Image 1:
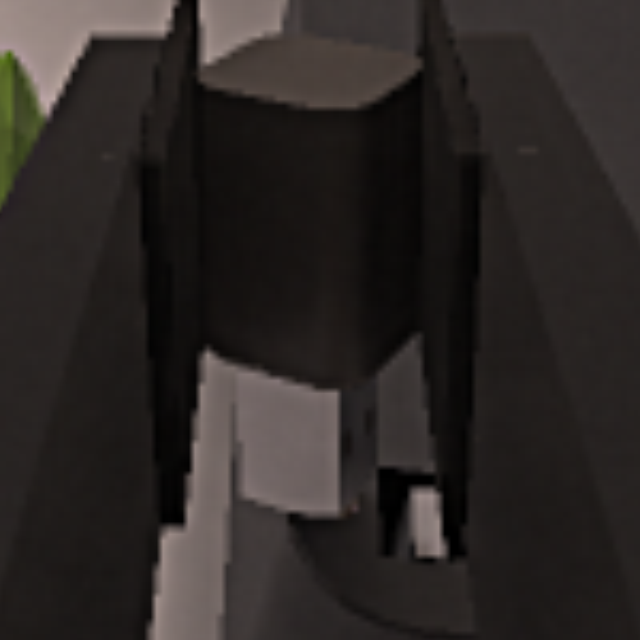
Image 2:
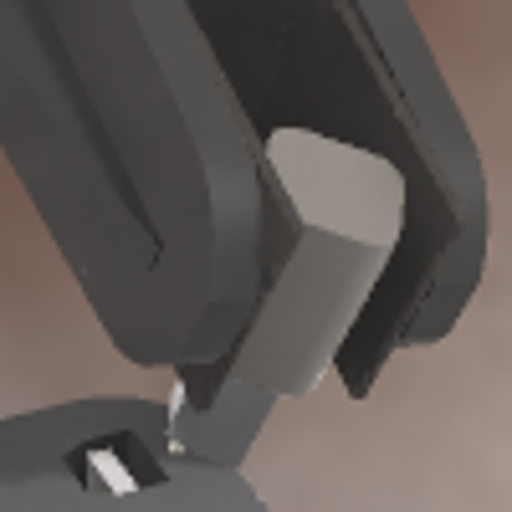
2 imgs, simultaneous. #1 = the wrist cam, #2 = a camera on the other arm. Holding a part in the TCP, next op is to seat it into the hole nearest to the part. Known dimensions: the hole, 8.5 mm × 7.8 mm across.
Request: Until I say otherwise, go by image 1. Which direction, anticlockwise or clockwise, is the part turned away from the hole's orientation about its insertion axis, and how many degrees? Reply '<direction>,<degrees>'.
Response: clockwise,31

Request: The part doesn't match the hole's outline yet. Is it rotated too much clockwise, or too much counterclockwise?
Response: It's rotated too much clockwise.

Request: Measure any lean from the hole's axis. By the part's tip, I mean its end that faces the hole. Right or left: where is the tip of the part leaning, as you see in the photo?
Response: right

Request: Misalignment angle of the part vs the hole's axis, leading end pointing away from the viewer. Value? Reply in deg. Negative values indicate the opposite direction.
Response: -12

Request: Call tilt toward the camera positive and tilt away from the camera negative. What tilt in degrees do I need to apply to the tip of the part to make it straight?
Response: -12°

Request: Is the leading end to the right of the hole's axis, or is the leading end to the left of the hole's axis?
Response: Left
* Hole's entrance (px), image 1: (430, 516)
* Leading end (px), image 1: (312, 484)
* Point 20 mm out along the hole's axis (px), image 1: (507, 328)
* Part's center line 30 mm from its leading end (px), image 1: (309, 94)
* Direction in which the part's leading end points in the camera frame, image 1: [0.02, 0.93, 0.38]
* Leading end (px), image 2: (204, 427)
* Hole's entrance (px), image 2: (112, 464)
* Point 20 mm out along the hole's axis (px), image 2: (119, 285)
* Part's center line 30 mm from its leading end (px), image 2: (326, 200)
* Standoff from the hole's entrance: 1.6 mm
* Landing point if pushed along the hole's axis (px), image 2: (203, 441)
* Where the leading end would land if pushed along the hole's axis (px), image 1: (308, 498)
